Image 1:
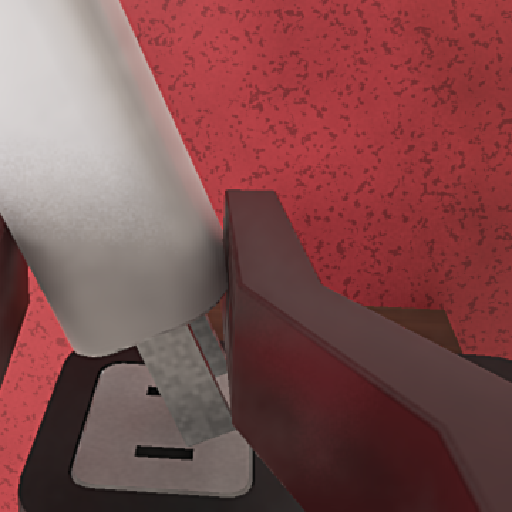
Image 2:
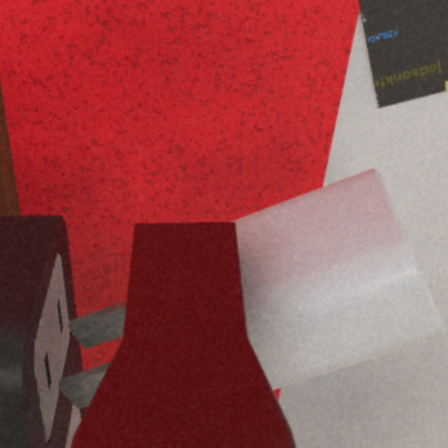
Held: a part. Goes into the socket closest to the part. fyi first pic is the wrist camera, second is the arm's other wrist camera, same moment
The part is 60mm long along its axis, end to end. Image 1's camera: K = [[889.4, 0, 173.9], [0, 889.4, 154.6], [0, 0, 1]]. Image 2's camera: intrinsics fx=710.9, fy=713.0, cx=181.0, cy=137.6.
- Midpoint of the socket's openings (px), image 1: [169, 420]
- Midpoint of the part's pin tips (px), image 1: [211, 405]
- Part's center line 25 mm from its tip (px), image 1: [128, 235]
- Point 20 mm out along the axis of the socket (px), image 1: [170, 277]
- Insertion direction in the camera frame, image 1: [-0.01, 0.95, 0.32]
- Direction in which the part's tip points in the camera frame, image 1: [0.40, 0.88, 0.27]
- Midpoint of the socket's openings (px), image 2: [54, 342]
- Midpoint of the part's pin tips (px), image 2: [71, 364]
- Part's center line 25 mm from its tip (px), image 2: [203, 318]
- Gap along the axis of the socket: 2.4 mm
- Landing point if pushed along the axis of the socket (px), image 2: [57, 364]
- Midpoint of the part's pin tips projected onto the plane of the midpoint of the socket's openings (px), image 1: [210, 422]

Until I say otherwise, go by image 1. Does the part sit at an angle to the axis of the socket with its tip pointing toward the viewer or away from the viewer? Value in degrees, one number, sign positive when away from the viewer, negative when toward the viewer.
0

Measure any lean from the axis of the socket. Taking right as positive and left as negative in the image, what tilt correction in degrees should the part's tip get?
-24°

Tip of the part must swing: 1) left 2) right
1

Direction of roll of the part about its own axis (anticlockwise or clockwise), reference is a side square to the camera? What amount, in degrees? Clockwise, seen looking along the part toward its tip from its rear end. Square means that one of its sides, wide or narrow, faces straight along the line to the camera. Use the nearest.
13° clockwise

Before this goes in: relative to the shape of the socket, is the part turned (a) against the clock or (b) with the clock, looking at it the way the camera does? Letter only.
a

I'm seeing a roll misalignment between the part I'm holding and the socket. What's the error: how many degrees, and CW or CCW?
5° CCW

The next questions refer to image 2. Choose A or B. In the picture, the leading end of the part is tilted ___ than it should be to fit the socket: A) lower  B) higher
A

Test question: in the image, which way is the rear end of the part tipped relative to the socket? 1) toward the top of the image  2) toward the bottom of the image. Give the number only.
1
